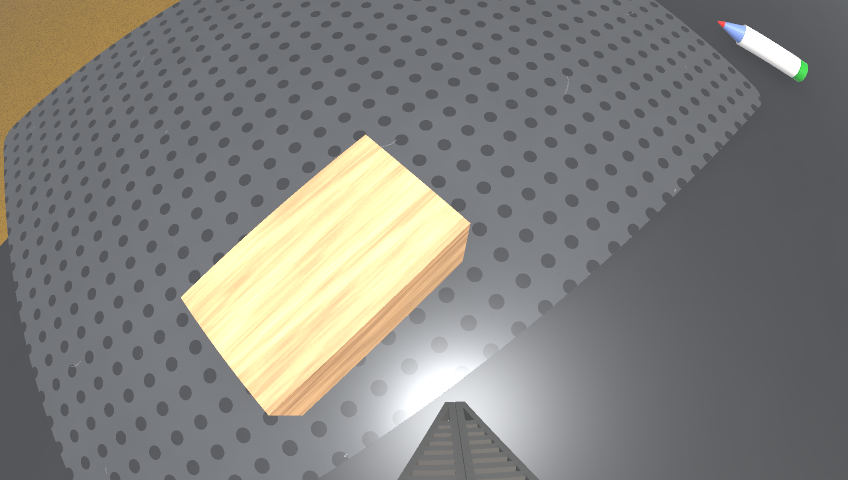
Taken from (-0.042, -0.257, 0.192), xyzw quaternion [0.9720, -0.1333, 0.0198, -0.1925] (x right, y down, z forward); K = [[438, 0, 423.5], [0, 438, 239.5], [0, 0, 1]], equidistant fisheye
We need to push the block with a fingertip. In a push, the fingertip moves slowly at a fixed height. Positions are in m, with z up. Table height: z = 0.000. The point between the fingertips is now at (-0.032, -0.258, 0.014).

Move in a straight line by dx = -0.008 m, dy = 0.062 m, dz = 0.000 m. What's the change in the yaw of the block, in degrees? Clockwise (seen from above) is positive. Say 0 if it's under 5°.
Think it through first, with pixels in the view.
The push goes from (454, 406) to (395, 270).
In the view, it goes mostly up.
The center of mass is at (330, 279). Projected to the push's height, it's at (333, 284).
The push's line passes right of the center of mass.
Pushing up, right of the center of mass, turns it counterclockwise.
Answer: -16
